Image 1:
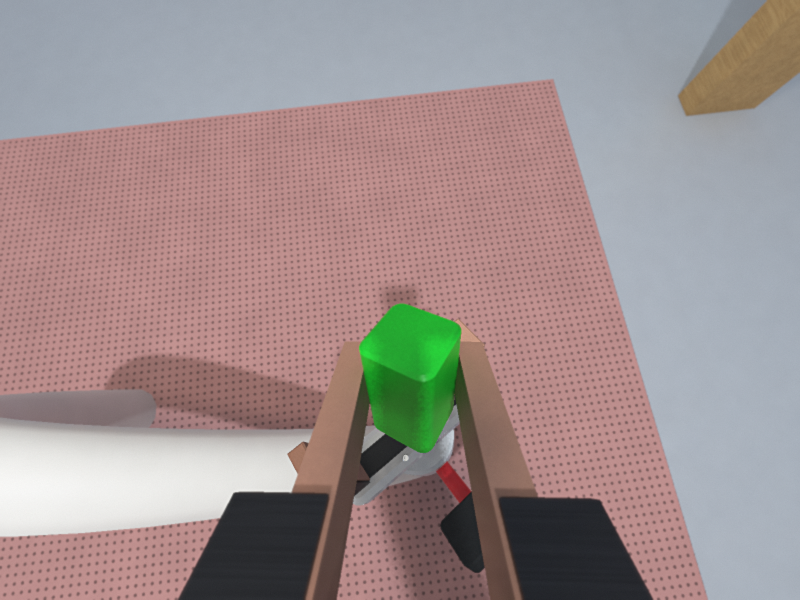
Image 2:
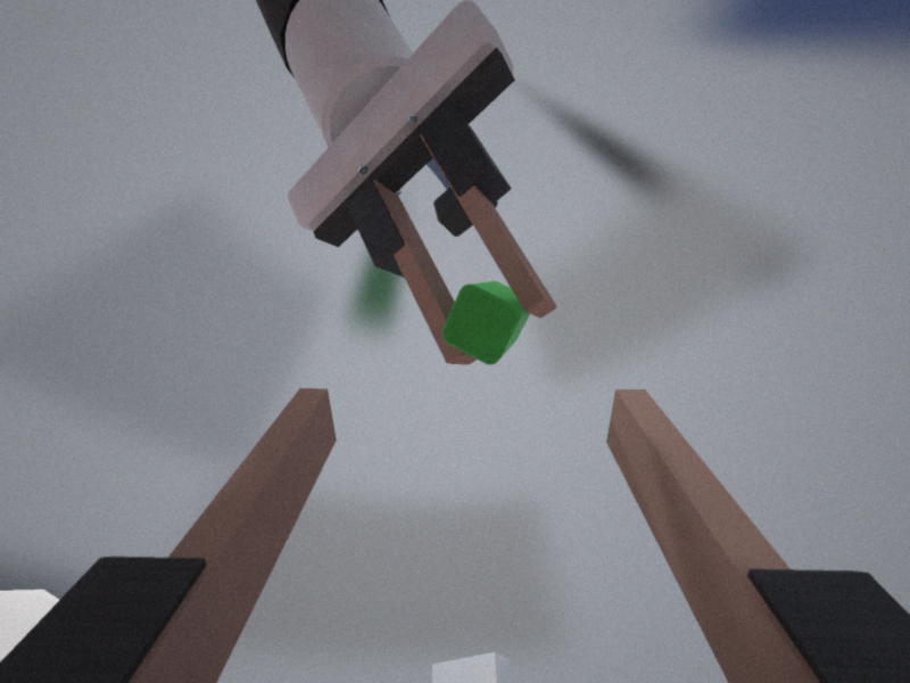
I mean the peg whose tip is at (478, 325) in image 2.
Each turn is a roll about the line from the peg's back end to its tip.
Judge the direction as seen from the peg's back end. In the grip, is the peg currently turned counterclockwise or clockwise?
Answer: Clockwise

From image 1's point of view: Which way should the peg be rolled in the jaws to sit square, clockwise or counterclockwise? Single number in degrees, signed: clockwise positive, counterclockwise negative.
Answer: -29.2

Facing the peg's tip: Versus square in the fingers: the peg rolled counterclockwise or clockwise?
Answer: Counterclockwise
